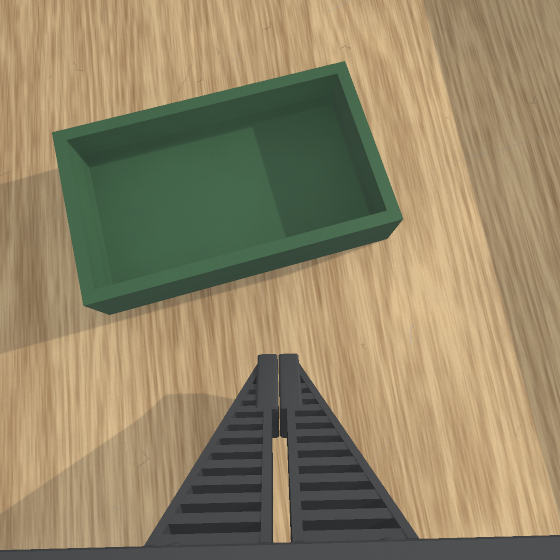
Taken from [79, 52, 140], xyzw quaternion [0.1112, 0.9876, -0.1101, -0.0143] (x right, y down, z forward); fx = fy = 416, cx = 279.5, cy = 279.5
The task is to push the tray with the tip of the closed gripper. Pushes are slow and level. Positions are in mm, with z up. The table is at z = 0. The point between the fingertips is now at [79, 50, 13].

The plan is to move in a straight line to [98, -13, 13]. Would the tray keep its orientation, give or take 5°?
No

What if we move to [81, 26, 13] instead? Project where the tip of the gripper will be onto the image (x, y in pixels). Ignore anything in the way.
[254, 294]

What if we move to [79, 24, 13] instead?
[259, 285]

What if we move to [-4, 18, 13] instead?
[505, 213]

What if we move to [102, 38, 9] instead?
[196, 347]
